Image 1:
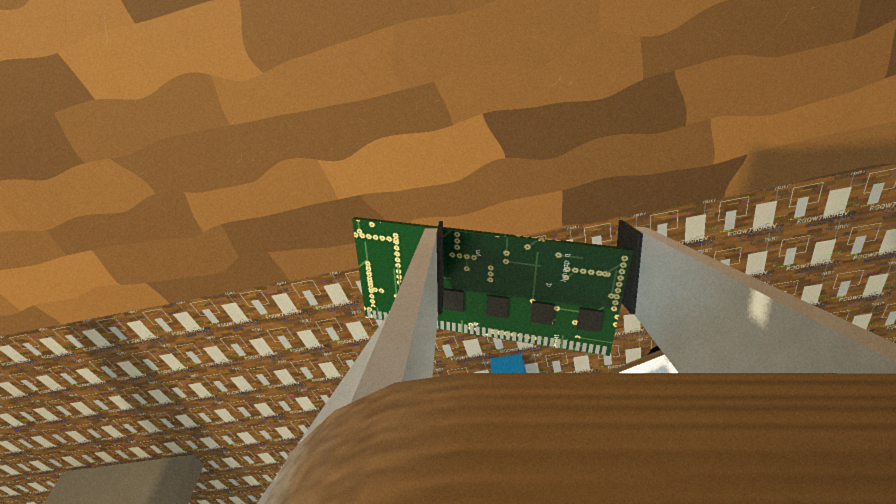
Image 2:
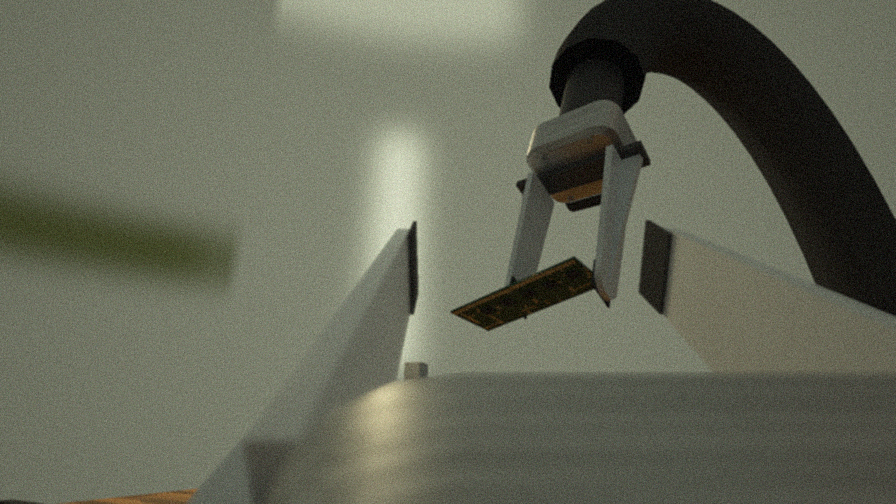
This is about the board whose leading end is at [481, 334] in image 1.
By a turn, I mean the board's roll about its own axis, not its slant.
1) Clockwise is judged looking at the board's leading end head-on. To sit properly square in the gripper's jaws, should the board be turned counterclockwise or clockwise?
clockwise

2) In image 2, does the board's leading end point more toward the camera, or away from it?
toward

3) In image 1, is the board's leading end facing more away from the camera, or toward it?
away
